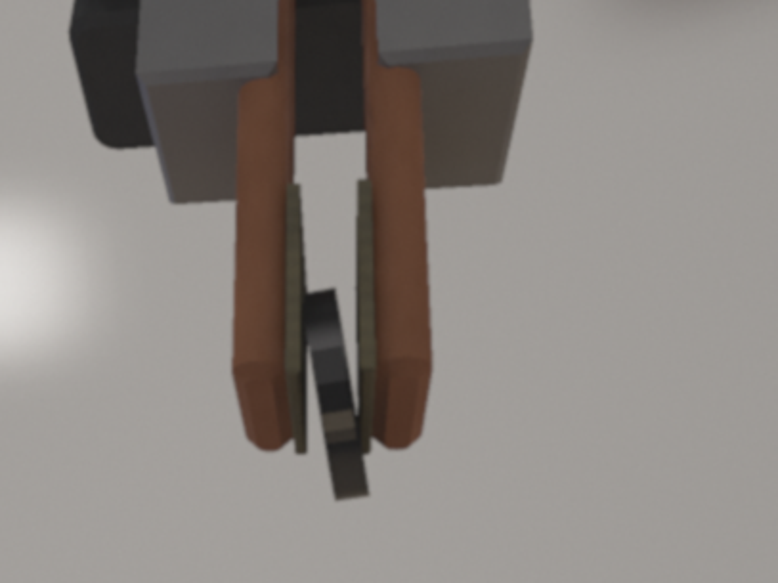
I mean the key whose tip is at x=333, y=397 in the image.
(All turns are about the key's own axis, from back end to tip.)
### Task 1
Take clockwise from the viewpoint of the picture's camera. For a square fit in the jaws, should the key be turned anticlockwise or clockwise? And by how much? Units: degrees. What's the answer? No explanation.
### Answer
Clockwise, 8°
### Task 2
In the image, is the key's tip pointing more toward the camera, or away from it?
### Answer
Toward
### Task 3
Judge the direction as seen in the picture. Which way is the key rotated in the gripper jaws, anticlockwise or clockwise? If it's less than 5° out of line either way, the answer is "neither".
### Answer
Anticlockwise
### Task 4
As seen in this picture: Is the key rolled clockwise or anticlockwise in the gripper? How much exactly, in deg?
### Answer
Anticlockwise, 8°
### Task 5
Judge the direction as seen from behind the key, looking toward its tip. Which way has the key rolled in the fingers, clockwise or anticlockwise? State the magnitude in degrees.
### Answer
Clockwise, 8°
